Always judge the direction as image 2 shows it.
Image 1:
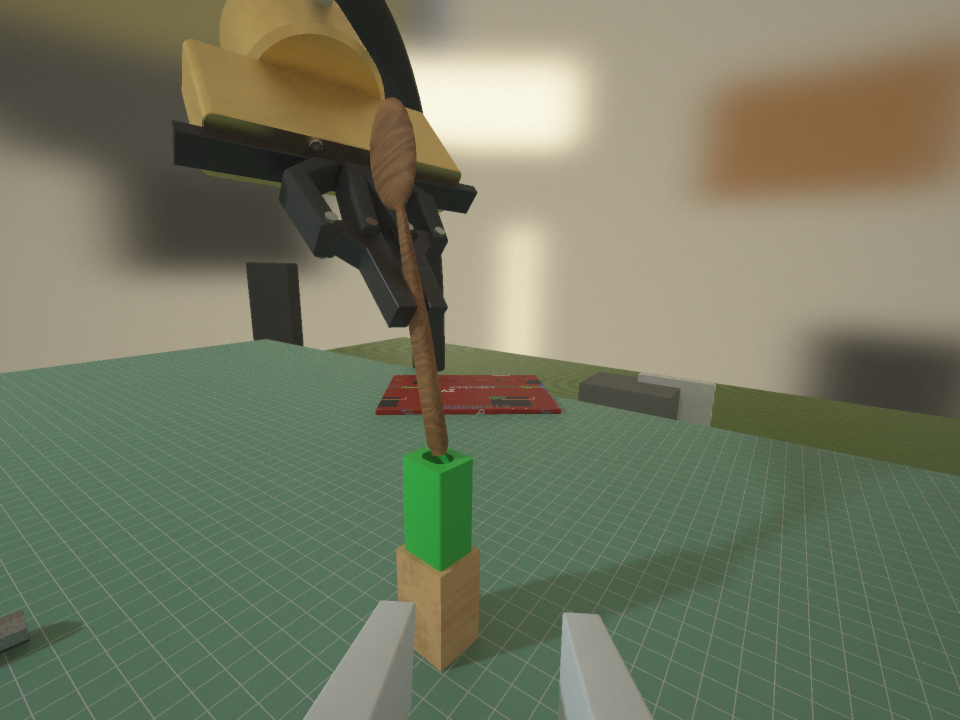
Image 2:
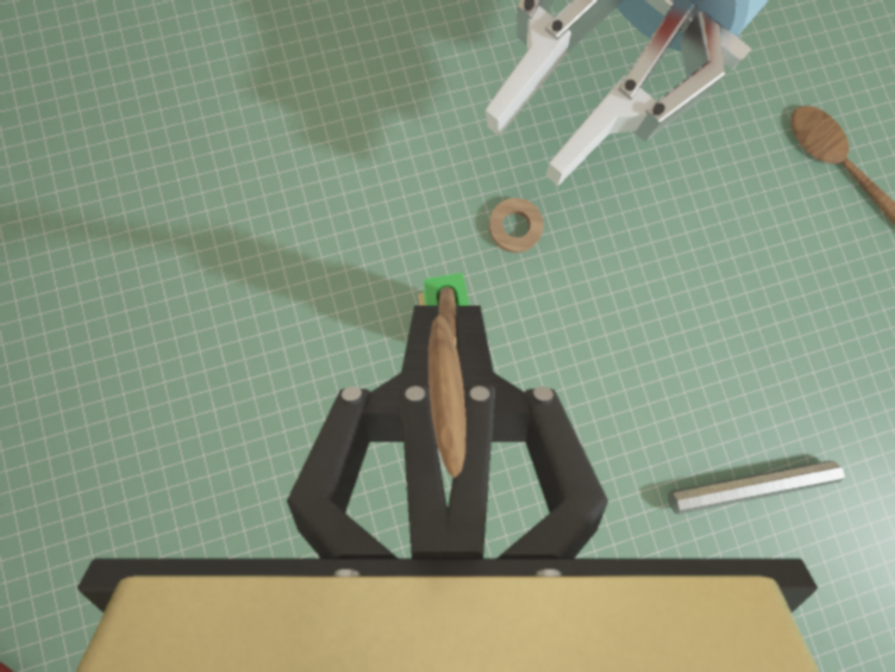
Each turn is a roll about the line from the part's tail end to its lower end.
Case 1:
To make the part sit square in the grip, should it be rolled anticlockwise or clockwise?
Clockwise
